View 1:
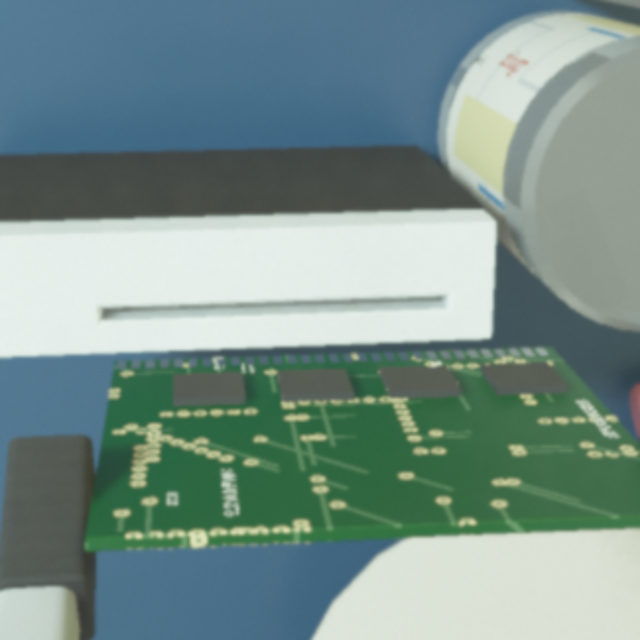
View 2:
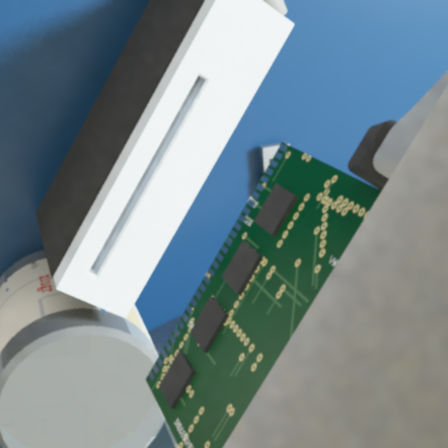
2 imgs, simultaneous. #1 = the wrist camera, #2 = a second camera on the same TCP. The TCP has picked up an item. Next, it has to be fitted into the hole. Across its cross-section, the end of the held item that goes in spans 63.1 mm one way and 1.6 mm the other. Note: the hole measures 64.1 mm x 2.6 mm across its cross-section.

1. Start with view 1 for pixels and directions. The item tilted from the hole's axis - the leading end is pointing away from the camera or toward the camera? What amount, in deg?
1.8° away
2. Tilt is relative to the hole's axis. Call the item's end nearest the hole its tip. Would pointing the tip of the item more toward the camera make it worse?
No
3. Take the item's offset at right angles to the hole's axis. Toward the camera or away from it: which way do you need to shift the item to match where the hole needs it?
Away
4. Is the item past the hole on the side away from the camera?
No
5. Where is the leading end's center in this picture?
(335, 358)
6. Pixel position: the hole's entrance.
(276, 309)
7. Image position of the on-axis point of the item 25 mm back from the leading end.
(357, 419)
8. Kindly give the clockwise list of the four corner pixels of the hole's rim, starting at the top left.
(101, 308), (448, 296), (447, 310), (101, 322)
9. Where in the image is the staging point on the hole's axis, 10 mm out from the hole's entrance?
(282, 325)
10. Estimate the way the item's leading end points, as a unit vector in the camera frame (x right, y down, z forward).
[-0.08, -0.29, 0.95]
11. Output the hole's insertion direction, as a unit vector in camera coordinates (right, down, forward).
[-0.10, -0.31, 0.94]
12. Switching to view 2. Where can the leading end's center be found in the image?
(214, 264)
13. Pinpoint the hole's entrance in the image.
(146, 178)
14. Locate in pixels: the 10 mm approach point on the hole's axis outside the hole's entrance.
(153, 187)
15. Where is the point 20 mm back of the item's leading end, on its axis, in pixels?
(244, 296)
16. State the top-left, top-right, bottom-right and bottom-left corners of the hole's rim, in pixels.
(198, 75), (206, 80), (96, 276), (88, 272)
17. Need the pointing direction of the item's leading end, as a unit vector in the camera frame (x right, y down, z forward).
[-0.39, -0.37, 0.85]
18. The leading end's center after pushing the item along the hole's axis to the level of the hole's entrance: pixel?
(164, 203)
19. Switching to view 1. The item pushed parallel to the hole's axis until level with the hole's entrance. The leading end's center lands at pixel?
(297, 264)
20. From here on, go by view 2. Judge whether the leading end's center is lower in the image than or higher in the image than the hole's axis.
lower
